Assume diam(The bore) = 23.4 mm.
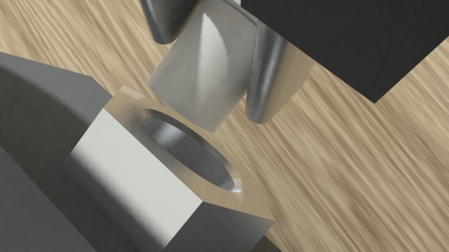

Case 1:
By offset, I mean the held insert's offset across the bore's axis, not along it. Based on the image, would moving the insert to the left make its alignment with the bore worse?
Yes
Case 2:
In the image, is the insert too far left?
Yes
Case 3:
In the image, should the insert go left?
No
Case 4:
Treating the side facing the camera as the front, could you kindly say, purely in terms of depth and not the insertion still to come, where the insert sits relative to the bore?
Behind it
